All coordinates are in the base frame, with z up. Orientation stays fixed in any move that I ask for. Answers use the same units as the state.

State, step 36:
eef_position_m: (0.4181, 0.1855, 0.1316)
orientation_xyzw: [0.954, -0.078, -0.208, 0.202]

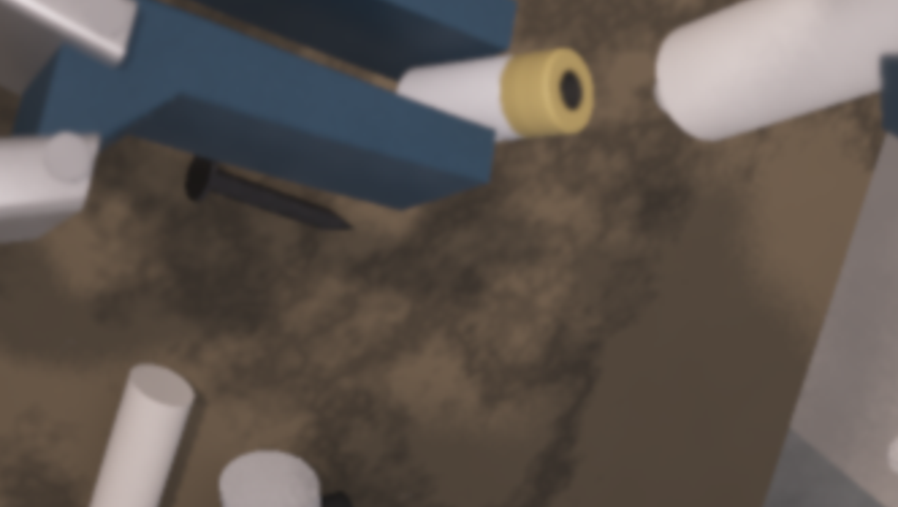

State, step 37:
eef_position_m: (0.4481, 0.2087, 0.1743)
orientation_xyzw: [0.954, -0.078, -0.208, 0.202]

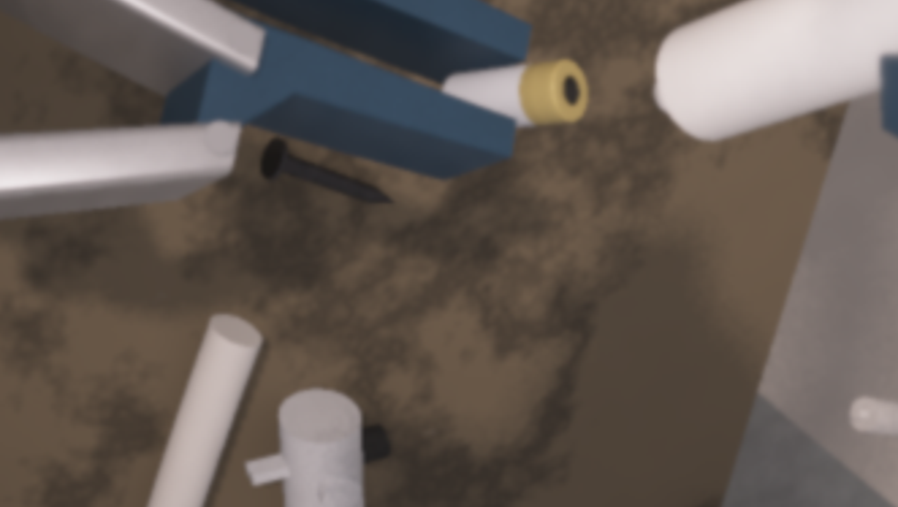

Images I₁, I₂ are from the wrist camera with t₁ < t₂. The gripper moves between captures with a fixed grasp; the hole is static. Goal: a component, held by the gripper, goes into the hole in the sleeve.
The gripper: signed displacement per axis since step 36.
(0.0300, 0.0232, 0.0427)
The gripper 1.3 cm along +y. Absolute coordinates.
(0.4481, 0.2217, 0.1743)
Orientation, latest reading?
[0.954, -0.078, -0.208, 0.202]
